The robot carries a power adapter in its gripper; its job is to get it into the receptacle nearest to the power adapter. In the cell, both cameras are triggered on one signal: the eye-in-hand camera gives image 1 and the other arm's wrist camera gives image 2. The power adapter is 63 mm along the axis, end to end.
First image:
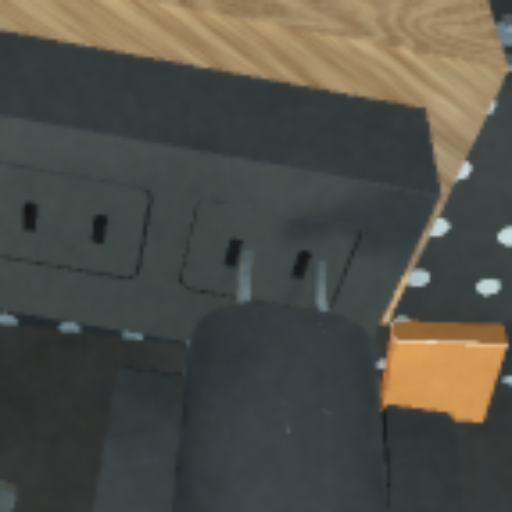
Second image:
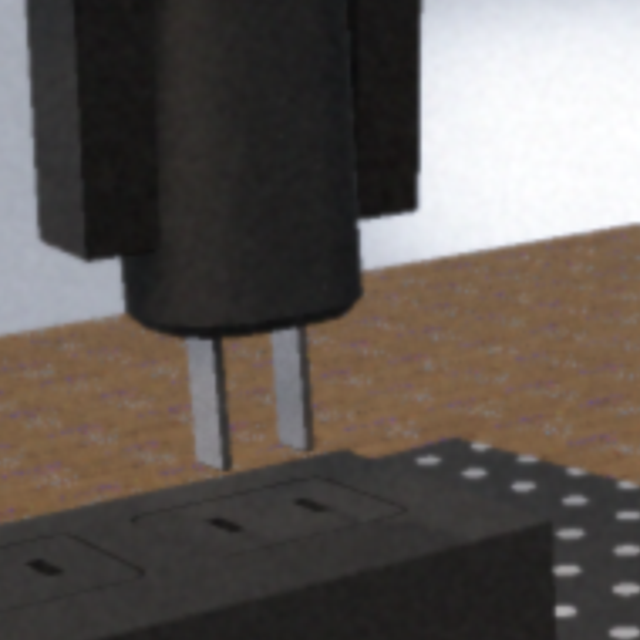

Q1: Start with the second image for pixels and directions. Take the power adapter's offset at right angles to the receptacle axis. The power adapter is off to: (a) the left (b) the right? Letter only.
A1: a

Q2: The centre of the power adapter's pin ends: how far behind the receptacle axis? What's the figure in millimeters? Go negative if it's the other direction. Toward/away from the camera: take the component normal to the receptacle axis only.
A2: +5.1

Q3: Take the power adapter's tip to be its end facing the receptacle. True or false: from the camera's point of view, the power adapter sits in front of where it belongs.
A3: False

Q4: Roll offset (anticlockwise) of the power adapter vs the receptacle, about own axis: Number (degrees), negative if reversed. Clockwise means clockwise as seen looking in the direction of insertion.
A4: +2.6

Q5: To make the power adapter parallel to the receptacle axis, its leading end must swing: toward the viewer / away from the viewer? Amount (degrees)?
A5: 0.0 degrees

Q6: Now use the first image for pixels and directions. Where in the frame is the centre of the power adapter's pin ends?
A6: (281, 266)

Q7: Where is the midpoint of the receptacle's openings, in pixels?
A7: (267, 258)

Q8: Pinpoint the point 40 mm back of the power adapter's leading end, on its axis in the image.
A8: (277, 466)

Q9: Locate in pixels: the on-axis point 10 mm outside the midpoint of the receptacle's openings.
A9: (265, 299)

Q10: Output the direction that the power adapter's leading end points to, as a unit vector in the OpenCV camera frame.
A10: [0.09, -0.68, 0.73]

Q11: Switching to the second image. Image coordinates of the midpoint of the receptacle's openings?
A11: (269, 515)

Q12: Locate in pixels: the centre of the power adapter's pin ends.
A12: (256, 457)

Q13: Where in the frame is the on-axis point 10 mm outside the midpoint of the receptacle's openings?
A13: (263, 440)

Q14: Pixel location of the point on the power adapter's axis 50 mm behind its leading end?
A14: (227, 69)

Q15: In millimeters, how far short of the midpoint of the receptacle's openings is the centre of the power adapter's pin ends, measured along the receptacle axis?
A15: 6.4 mm

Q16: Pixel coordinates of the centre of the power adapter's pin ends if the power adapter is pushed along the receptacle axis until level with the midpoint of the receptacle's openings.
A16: (260, 504)

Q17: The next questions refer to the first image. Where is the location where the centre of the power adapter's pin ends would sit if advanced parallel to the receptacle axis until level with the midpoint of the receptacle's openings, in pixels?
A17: (281, 241)

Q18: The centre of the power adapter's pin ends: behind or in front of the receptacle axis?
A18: In front

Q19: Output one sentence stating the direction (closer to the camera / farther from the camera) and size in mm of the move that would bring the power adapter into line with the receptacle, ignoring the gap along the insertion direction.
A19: Move it 4.6 mm farther from the camera.
